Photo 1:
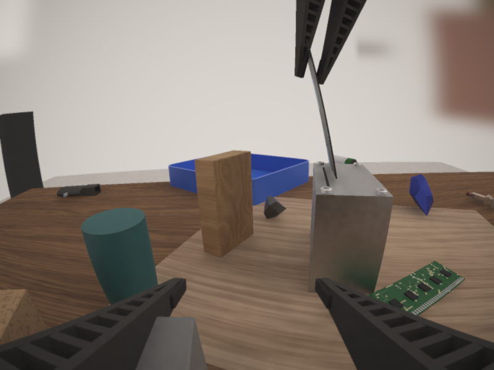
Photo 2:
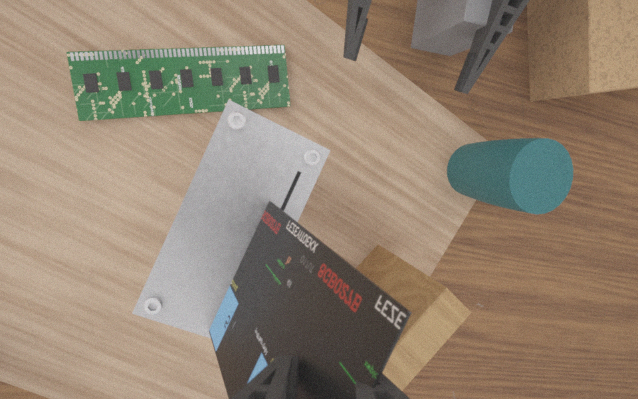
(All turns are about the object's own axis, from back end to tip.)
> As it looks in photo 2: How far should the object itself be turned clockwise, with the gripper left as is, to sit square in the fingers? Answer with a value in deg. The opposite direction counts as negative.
-28
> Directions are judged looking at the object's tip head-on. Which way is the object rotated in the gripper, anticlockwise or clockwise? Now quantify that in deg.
Anticlockwise, 28°
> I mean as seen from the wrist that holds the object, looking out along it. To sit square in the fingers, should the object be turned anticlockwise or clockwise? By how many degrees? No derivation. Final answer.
Anticlockwise, 28°
